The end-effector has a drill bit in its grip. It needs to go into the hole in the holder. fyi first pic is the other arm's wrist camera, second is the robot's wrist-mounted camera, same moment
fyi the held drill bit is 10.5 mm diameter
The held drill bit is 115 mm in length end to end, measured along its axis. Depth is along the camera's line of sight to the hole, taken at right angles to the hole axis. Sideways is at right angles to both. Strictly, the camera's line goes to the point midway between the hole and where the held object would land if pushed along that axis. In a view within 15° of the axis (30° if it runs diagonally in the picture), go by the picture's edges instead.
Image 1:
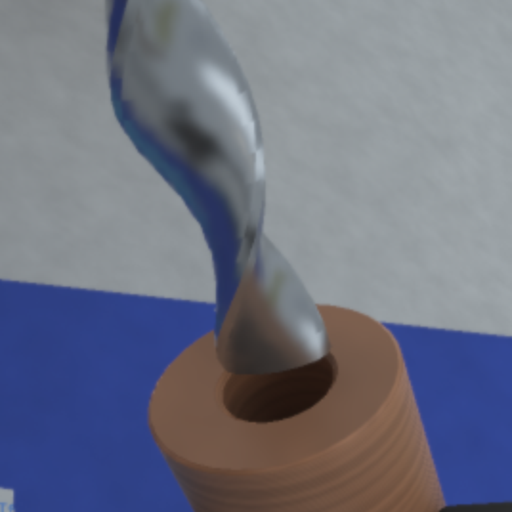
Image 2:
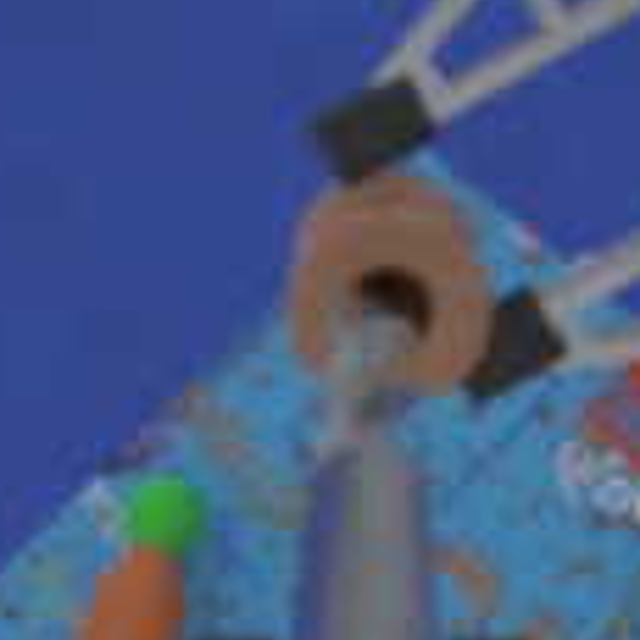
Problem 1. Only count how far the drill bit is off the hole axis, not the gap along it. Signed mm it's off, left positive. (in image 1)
-1 mm
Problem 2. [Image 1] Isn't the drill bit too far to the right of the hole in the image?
Yes
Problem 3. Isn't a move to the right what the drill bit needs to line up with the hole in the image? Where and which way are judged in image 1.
No
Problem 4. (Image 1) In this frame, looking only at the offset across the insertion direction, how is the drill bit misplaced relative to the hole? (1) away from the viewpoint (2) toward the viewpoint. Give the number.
1
